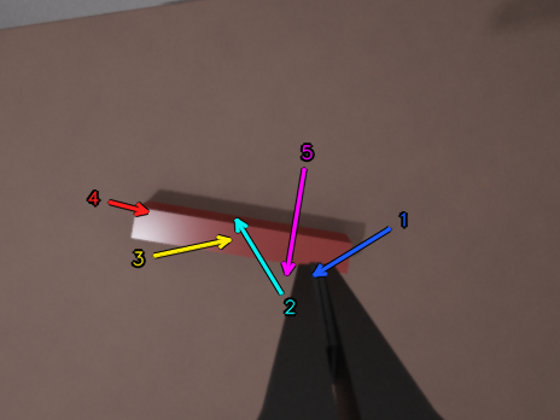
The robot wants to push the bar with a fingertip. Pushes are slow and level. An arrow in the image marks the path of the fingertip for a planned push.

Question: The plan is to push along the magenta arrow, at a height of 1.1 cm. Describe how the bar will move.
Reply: It slides, and turns clockwise by about 30° (seen from above).
